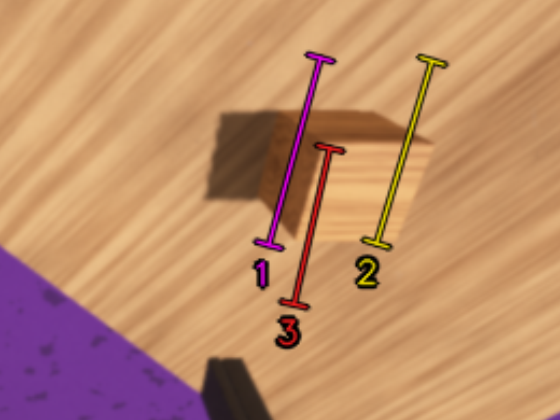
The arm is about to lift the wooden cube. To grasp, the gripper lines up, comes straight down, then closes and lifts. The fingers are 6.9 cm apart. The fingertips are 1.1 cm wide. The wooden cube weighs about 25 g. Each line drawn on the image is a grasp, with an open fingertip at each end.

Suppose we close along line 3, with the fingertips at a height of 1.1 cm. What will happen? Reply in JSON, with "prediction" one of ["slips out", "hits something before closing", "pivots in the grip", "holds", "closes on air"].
{"prediction": "hits something before closing"}
